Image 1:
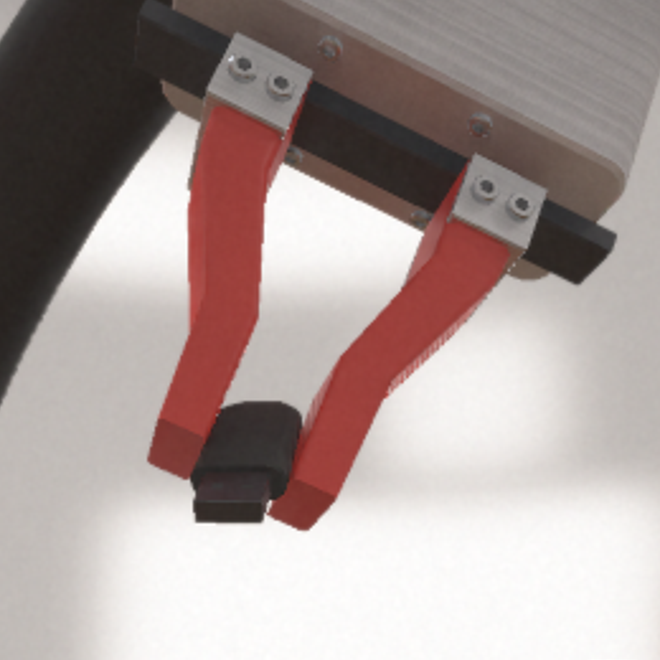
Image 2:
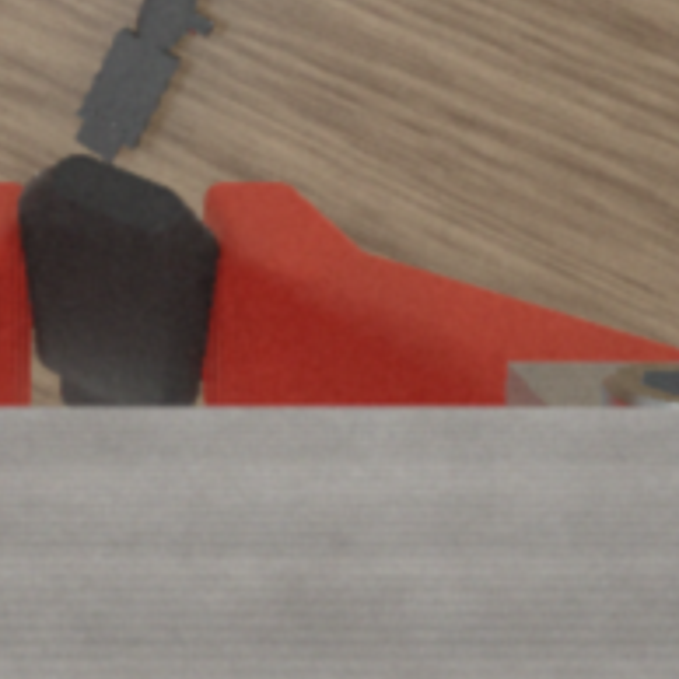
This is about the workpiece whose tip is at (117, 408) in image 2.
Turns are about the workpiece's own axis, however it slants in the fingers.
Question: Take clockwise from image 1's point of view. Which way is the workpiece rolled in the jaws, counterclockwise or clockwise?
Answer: counterclockwise

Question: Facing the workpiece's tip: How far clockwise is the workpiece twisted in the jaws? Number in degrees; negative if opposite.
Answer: -25.5

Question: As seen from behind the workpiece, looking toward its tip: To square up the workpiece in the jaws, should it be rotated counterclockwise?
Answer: yes
